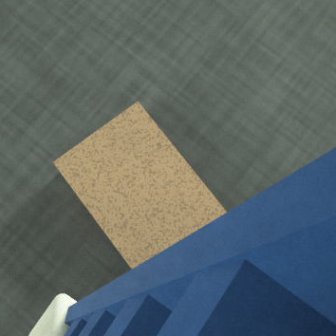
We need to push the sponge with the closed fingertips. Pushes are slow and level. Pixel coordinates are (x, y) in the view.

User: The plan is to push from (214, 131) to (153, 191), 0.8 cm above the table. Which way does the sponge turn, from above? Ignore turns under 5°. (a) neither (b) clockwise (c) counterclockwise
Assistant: a
